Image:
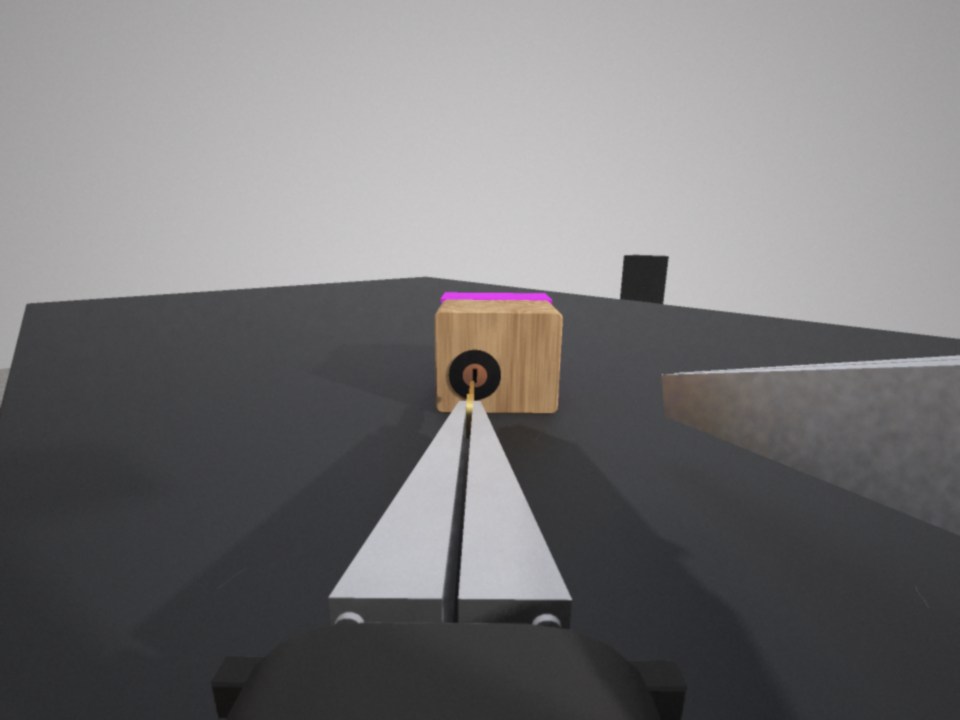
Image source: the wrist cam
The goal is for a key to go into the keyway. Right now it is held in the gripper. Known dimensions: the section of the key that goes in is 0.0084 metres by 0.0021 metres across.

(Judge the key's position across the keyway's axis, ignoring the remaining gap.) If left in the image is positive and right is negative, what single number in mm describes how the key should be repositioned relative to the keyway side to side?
-1.0 mm
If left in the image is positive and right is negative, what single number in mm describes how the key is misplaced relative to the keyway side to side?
+1.0 mm
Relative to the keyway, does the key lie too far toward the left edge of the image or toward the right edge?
It lies too far toward the left edge.
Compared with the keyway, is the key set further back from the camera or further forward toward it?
Further back
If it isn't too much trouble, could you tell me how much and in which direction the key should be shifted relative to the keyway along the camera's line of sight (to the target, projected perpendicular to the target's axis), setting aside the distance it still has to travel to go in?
2.3 mm toward the camera
